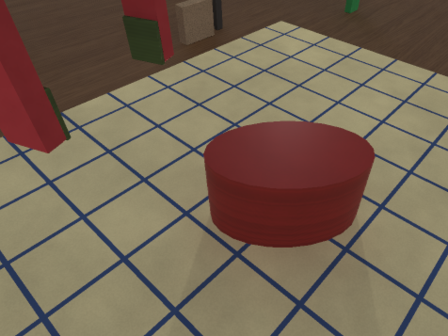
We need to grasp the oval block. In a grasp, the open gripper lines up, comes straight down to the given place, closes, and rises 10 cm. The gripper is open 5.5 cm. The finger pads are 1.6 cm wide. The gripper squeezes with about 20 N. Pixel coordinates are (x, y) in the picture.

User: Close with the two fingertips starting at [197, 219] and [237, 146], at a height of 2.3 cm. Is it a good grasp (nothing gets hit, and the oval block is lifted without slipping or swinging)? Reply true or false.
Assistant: false
